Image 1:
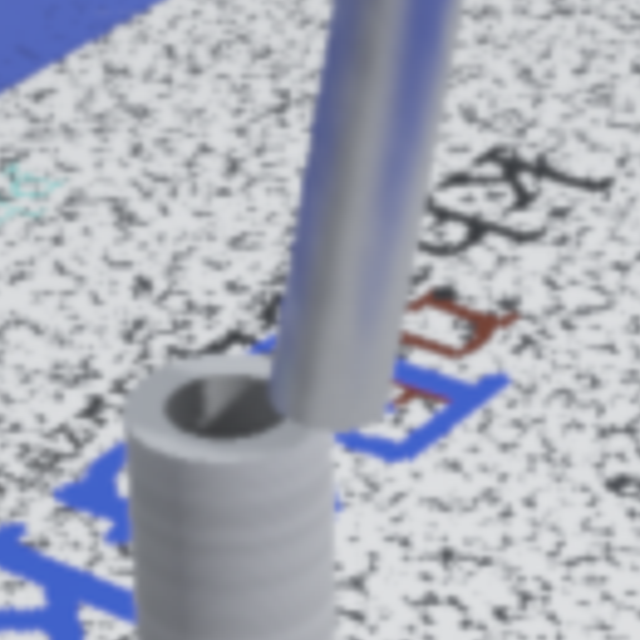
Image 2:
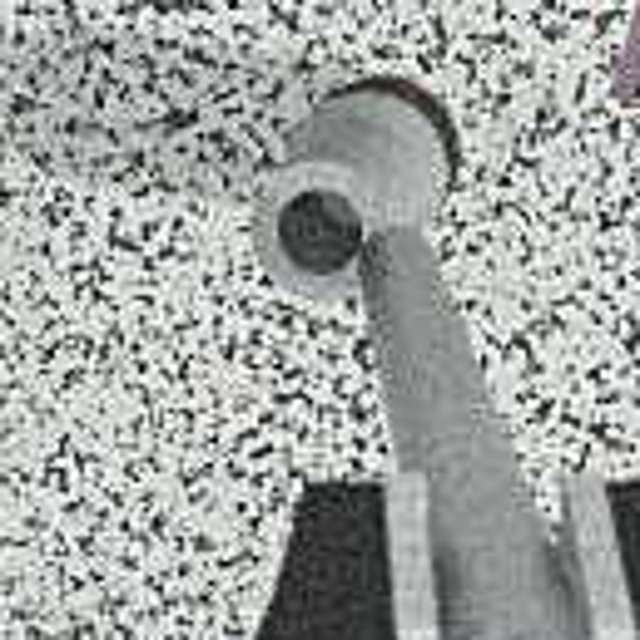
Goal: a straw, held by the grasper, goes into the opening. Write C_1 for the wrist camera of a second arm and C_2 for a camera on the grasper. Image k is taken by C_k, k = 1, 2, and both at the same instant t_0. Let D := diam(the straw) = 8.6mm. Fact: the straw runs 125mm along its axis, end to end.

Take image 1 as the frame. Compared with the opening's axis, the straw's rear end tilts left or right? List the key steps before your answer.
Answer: Tip at (327,397)
30 mm back along its center line: (394,23)
If it were straight, that would be at (318,9)
The difference has a component of 74.9 px right
At about 15.23 px/mm, that's 74.9 / 15.23 = 4.9 mm
Its rear end leans asin(4.9 / 30) = 9° that way, so its tip points left
Answer: Right

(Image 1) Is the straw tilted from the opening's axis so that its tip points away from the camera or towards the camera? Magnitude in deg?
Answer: 3° away

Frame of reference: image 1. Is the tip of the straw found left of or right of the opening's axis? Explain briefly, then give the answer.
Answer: Tip at (327,397), opening at (227,406)
Gap along the axis ≈ 4.0 mm
Pushed straight in, it lands at (328,445)
Its miss has a component of 99.5 px right
Scale that way ≈ 13.85 px/mm
Offset = 99.5 / 13.85 = 7.2 mm
Answer: Right

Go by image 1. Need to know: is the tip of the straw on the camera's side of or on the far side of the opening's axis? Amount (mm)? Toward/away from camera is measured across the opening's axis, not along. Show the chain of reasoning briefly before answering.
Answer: Image 1: tip at (327,397), opening at (227,406)
Image 2: tip at (396,266), opening at (319,232)
Let g be the gap along the axis, d the offset away from image 1's camera, and s the offset to the right in image 1
s ≈ 7.2 mm
In image 1 it looks 0.3 mm out along the axis: 0.85 g + 0.52 d - 0.01 s = 0.3
In image 2 it looks 8.5 mm across the axis (right is positive): -0.88 d + 0.48 s = 8.5
Solving: g = 3.9 mm, d = -5.7 mm
Answer: 5.7 mm to the camera's side

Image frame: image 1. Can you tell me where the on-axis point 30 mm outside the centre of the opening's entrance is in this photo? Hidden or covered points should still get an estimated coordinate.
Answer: (212,31)

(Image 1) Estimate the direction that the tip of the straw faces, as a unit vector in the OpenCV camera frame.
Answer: [-0.10, 0.81, 0.57]

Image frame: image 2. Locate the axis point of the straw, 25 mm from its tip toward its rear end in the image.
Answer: (411,314)

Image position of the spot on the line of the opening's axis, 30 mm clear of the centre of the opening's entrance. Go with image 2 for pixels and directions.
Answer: (272,288)

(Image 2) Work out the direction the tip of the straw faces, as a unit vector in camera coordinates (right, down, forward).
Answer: [0.00, -0.36, 0.93]

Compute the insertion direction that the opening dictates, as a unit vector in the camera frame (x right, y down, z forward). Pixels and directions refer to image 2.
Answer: [0.17, -0.36, 0.92]

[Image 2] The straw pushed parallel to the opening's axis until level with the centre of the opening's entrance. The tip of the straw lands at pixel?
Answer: (400,258)
